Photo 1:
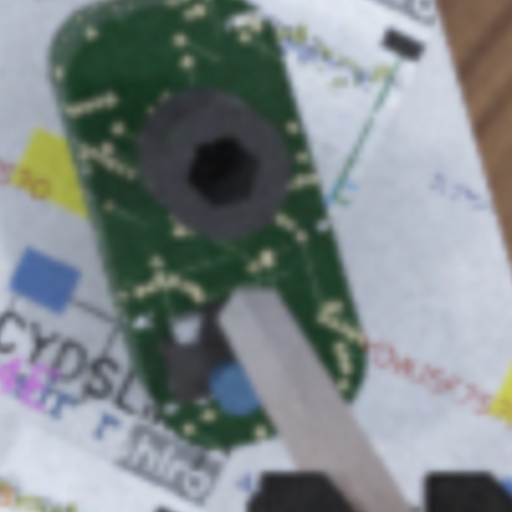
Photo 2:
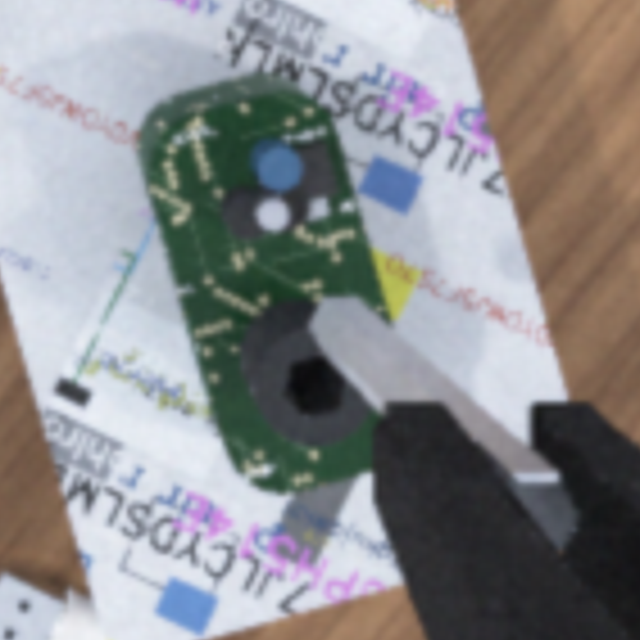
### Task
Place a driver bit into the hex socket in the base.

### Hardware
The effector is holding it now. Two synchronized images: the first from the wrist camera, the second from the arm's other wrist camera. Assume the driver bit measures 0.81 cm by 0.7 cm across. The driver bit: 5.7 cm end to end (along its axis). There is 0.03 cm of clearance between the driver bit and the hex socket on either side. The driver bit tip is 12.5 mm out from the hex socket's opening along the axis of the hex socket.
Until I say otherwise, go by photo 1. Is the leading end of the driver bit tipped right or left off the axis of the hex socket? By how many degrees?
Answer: 3 degrees right

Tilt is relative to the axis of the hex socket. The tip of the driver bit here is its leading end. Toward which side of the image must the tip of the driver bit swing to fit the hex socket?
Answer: Left

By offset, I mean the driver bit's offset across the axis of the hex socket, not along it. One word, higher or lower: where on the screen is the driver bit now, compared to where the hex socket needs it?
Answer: lower

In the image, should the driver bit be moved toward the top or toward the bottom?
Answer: Top

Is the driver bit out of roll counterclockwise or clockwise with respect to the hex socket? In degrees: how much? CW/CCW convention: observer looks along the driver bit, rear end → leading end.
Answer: 16 degrees clockwise

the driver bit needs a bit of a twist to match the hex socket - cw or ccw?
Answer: ccw

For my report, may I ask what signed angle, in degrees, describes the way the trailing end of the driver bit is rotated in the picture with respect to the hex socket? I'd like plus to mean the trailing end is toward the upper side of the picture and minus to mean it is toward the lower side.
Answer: -4°
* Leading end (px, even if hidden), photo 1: (253, 317)
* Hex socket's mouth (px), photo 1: (223, 172)
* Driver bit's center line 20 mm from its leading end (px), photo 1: (300, 398)
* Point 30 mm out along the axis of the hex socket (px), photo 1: (303, 245)
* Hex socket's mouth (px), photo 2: (315, 387)
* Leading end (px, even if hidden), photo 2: (339, 324)
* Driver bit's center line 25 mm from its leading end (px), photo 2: (409, 391)
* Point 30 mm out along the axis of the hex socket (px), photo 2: (379, 495)
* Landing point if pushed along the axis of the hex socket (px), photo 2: (315, 290)
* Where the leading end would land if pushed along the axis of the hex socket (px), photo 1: (223, 283)

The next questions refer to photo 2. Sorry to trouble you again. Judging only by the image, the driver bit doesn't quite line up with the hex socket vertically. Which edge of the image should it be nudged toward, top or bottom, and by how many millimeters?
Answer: Bottom, 13.2 mm

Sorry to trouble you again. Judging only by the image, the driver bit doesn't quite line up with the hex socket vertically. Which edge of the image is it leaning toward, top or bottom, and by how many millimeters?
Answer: Top, 13.2 mm
